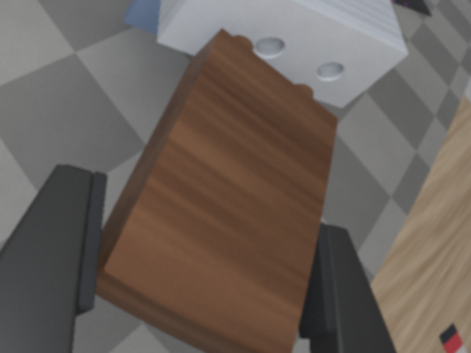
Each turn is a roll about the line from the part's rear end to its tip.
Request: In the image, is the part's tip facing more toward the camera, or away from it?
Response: Away
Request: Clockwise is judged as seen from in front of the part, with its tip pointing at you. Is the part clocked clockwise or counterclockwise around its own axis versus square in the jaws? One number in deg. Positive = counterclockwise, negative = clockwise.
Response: +4
